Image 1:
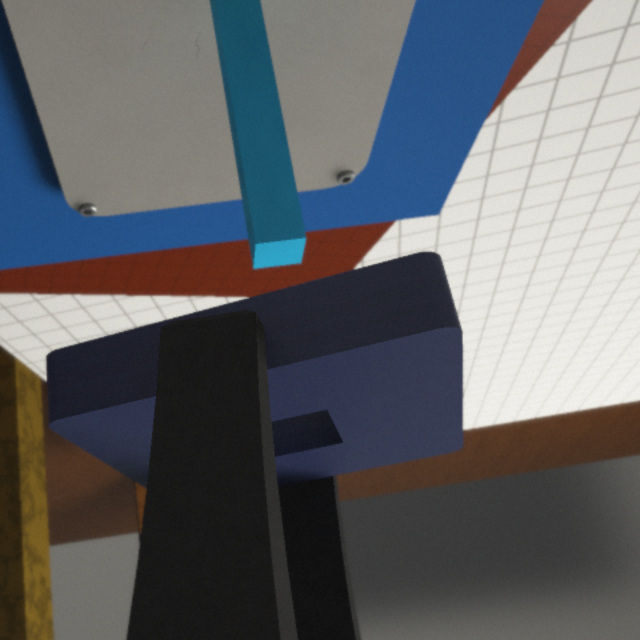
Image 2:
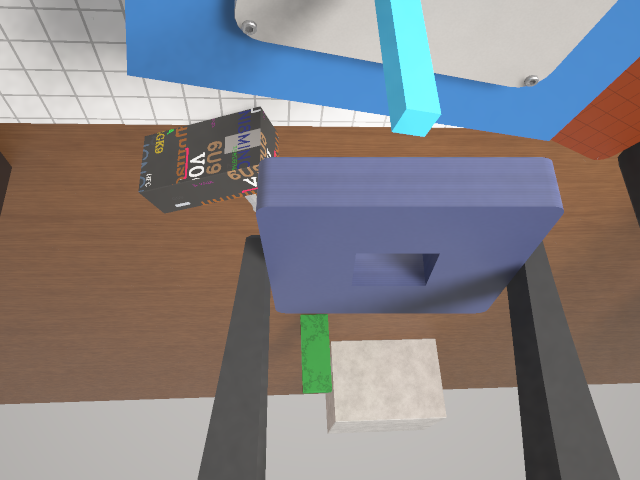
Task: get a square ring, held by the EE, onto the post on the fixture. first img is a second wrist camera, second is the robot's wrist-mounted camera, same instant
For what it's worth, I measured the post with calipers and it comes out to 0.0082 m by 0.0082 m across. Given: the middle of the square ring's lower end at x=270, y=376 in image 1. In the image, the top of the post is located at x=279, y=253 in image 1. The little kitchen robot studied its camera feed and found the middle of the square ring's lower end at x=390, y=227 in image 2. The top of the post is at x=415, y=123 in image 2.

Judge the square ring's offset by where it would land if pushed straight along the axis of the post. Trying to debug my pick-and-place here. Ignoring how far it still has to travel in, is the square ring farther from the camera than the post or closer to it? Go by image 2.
Farther
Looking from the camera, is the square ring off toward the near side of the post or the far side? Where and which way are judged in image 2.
Far side
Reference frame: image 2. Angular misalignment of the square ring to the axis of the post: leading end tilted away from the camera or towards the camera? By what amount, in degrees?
away, 1°
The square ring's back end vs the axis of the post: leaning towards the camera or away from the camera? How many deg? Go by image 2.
towards, 1°
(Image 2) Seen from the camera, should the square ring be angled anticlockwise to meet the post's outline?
No
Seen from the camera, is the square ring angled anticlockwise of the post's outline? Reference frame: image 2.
Yes
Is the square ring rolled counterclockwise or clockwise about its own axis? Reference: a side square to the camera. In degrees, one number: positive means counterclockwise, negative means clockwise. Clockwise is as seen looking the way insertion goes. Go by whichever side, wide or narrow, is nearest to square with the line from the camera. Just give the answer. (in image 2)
-8
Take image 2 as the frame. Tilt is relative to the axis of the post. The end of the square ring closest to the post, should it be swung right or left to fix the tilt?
It should be swung left.
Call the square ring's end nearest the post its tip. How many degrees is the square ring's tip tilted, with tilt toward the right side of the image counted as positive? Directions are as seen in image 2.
2°
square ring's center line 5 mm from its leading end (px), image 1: x=275, y=407
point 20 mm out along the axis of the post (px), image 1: x=298, y=364
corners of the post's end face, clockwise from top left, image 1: x=255, y=244, x=306, y=237, x=301, y=263, x=253, y=268
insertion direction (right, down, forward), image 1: [-0.10, -0.93, 0.34]
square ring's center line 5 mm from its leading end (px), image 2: x=391, y=249
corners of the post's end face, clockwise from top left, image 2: x=406, y=108, x=441, y=114, x=424, y=136, x=391, y=132
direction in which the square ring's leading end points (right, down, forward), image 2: [0.00, -0.89, 0.46]
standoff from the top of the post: 0.0240 m
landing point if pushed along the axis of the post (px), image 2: x=379, y=134
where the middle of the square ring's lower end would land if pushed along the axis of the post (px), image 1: x=247, y=237
